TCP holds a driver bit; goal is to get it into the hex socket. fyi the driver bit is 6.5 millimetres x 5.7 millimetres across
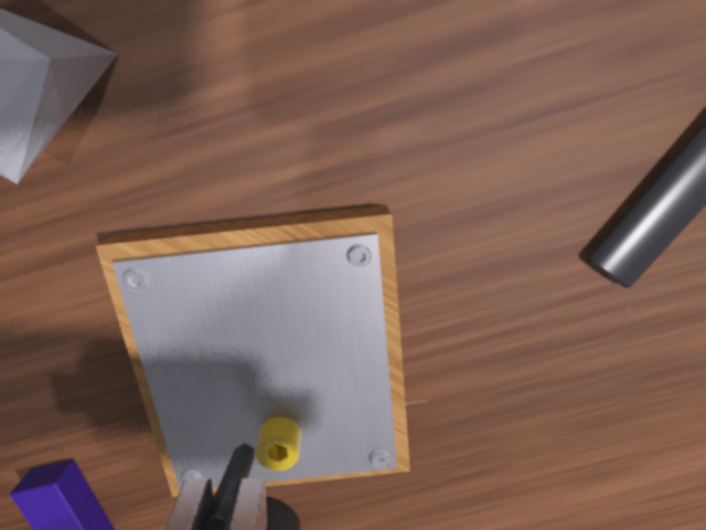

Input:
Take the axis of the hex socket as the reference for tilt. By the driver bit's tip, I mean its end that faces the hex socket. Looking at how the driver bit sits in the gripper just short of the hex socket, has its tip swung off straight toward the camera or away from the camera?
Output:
Its tip has swung 19° away from the camera.
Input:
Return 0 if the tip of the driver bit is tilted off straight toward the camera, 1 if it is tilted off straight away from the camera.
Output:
1
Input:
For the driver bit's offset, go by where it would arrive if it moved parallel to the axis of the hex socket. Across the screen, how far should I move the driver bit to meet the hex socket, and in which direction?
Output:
9.5 mm to the right
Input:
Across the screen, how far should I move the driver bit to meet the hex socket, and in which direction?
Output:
9.5 mm to the right
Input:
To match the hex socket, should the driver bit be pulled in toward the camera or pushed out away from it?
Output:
Pushed out
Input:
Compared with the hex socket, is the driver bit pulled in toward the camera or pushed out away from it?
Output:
Pulled in
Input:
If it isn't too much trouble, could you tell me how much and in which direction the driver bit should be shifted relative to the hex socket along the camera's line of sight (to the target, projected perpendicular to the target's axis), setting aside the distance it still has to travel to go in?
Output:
1.3 mm away from the camera
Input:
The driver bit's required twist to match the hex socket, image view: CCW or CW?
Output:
CCW
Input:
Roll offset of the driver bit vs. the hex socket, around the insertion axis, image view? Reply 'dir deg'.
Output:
cw 8
